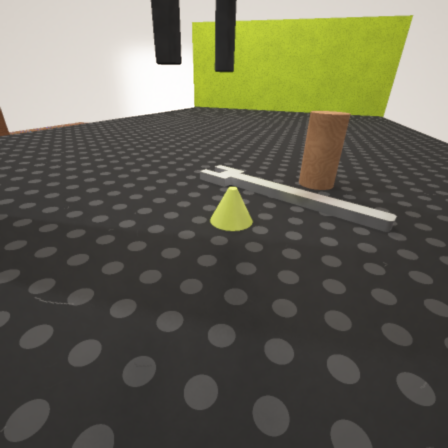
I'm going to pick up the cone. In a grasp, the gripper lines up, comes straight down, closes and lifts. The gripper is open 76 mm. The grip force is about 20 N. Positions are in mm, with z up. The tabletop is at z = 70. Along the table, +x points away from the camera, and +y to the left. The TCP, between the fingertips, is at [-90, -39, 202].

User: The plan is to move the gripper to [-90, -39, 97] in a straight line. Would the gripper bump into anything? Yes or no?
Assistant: No
